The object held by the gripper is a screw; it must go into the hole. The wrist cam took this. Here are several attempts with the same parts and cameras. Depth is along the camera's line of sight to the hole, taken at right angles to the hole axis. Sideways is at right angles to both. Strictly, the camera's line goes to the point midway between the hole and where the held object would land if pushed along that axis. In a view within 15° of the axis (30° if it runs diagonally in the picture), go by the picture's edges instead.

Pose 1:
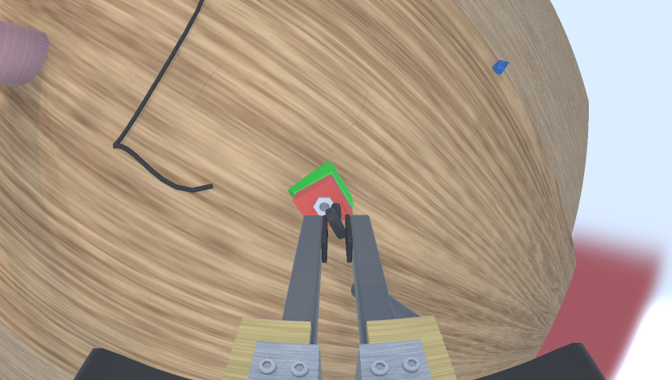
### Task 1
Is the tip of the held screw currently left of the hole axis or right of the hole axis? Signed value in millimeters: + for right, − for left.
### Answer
6.9
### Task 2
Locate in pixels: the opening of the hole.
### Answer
(324, 207)
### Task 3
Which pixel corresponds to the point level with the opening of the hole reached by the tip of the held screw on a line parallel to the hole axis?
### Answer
(335, 206)
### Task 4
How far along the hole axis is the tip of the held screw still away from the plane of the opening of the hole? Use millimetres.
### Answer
0.2 mm

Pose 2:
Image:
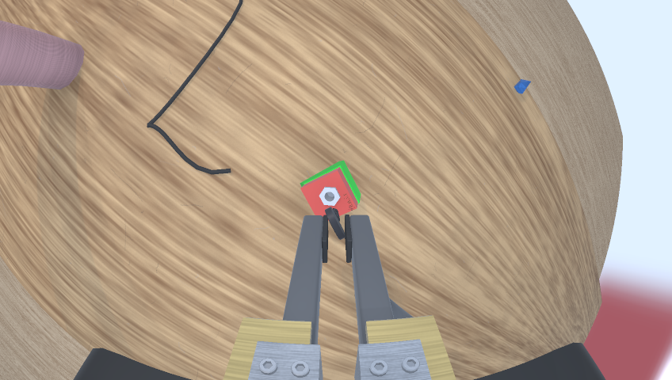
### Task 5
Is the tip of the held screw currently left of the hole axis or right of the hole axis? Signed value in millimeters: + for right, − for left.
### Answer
6.7
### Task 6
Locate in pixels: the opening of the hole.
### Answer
(329, 196)
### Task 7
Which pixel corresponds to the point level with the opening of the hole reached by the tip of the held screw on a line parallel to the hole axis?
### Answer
(335, 208)
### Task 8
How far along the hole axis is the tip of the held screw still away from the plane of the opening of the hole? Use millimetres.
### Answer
8.7 mm

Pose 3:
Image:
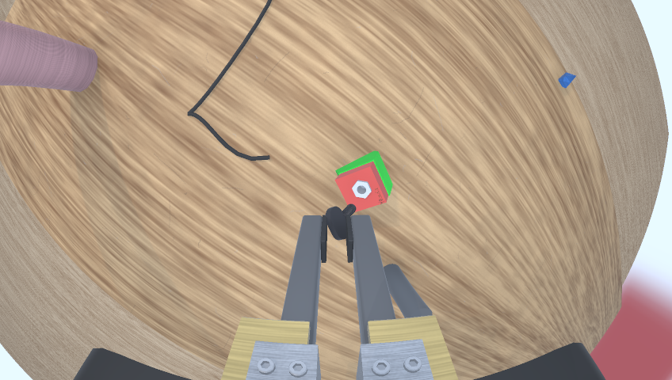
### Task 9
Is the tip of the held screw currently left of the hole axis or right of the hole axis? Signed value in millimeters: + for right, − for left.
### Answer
0.0
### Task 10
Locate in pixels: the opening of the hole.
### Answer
(361, 189)
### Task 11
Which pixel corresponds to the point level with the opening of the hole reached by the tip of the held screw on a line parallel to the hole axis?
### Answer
(360, 191)
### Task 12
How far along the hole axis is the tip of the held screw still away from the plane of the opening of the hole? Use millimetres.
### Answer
24.2 mm

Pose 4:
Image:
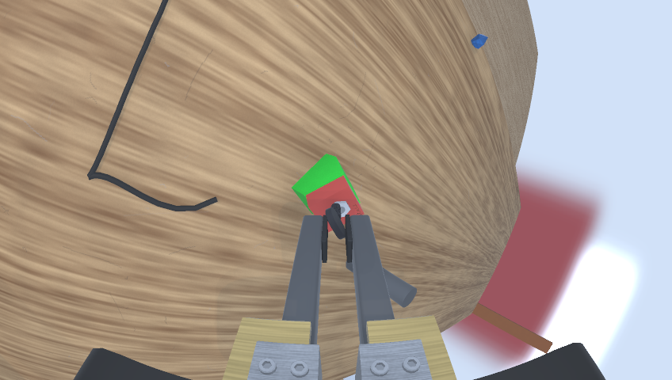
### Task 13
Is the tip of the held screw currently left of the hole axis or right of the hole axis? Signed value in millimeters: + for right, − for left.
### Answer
-1.8
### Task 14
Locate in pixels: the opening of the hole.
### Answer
(340, 210)
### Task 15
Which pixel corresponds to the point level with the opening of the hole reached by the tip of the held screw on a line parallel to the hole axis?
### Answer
(335, 205)
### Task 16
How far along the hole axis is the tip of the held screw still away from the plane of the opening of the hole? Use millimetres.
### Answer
1.1 mm
